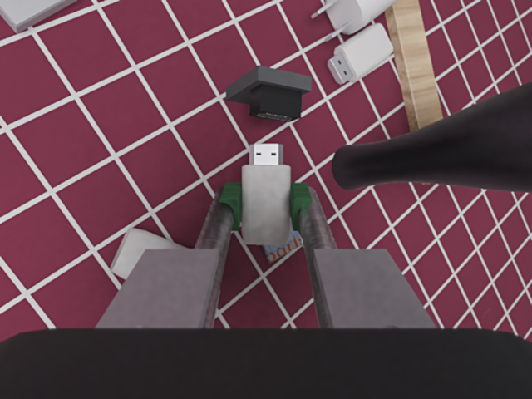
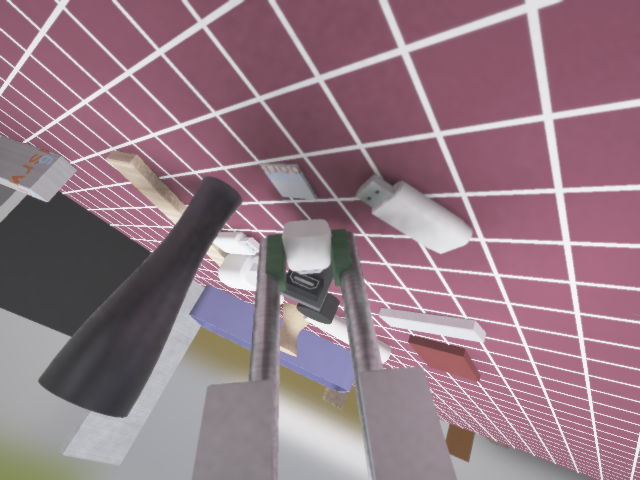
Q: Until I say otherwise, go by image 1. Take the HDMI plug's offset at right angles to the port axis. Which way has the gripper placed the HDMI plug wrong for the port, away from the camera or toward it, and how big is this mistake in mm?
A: Away from the camera, 2 mm.

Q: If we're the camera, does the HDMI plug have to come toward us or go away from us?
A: toward us

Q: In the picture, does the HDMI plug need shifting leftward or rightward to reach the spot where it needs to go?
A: It needs shifting rightward.

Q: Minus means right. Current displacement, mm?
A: 4 mm

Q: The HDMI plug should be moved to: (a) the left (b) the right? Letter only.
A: b

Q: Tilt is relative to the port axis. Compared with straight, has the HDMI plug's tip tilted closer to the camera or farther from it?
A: Closer to the camera.
